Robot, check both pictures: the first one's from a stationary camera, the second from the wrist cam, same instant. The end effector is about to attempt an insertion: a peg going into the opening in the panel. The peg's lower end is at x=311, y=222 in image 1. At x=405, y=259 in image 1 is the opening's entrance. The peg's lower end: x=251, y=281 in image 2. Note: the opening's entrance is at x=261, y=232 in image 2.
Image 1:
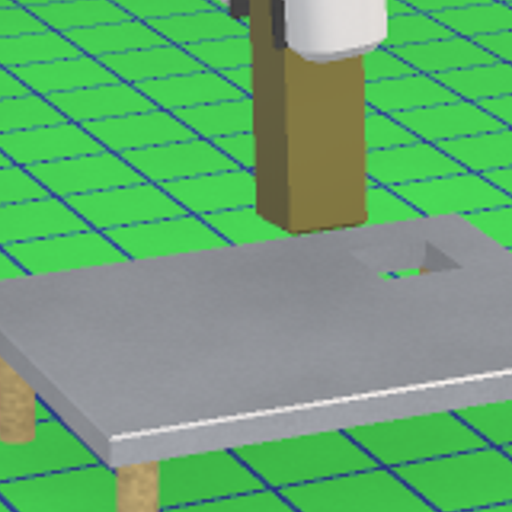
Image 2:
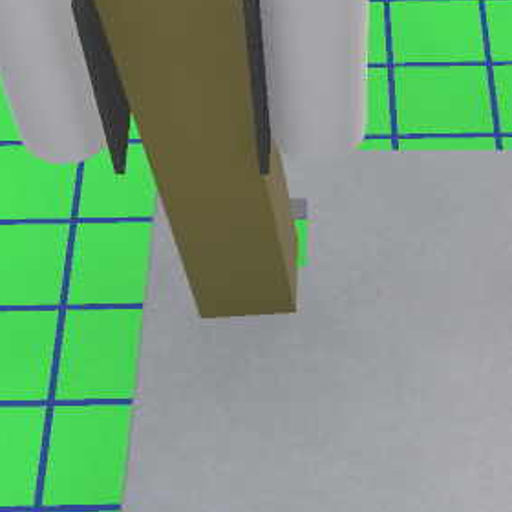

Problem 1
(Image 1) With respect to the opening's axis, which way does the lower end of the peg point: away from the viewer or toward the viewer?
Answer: Toward

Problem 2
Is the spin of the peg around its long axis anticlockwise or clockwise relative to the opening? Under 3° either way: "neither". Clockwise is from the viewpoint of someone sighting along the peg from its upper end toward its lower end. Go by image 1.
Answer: neither

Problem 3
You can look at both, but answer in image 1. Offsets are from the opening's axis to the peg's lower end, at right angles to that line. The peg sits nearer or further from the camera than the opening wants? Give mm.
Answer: Nearer, 5.5 mm.

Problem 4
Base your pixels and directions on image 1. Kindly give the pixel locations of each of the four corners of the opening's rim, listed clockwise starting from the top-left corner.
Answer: x=347, y=251, x=425, y=239, x=463, y=267, x=384, y=279

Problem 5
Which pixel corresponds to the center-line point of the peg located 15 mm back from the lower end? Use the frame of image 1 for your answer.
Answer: x=308, y=108

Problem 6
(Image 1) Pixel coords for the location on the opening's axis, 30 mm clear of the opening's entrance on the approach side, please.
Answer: x=410, y=39

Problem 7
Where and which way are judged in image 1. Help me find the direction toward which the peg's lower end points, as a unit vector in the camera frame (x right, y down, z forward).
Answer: [0.03, 0.93, 0.37]

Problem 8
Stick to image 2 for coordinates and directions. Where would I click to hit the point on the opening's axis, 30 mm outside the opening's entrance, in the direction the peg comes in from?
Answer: x=245, y=46

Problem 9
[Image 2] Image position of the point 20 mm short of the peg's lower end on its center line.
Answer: x=218, y=159

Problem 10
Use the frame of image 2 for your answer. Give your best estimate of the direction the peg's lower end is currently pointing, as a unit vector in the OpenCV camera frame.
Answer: [0.10, 0.55, 0.83]

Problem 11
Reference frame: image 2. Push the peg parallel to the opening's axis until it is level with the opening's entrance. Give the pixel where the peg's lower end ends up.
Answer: x=255, y=317

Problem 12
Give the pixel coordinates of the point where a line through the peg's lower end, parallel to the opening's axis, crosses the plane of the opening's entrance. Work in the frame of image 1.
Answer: x=311, y=273
